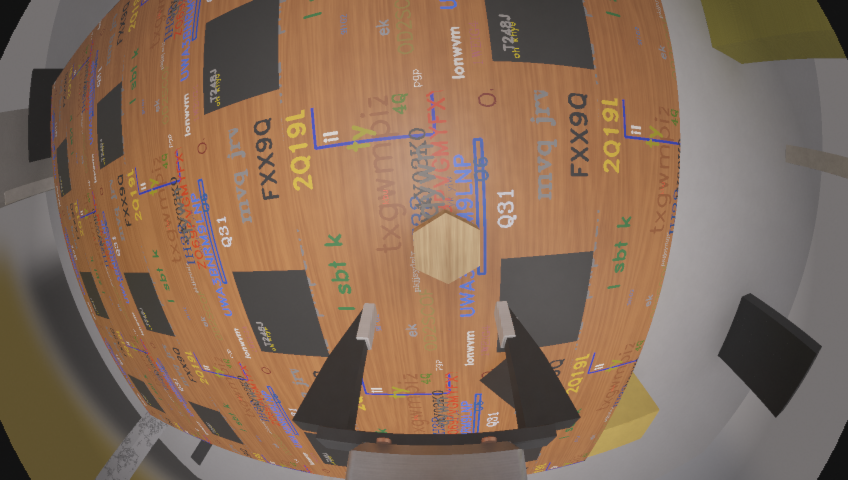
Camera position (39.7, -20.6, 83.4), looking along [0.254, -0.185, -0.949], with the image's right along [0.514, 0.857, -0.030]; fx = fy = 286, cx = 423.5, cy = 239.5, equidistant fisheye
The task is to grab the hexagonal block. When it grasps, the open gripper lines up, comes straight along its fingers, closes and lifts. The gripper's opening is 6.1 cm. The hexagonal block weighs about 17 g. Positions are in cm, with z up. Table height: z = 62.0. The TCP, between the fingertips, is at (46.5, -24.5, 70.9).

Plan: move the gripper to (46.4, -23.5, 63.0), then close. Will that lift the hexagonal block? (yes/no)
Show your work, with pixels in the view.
Open fingertips: (404, 247) and (484, 246)
Their height above the table: 1.0 cm
Way in: clear.
The fingers overlap it by 0.4 cm from their tips.
Width at the pads: 4.9 cm
Once gripped, the pads press on it head-on.
Weight: about 17 g
Center of mass: (446, 247)
The pads can hold that.
Answer: yes

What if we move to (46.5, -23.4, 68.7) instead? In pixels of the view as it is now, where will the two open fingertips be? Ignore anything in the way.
(398, 281) and (503, 278)

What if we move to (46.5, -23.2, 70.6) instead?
(397, 295) and (515, 293)
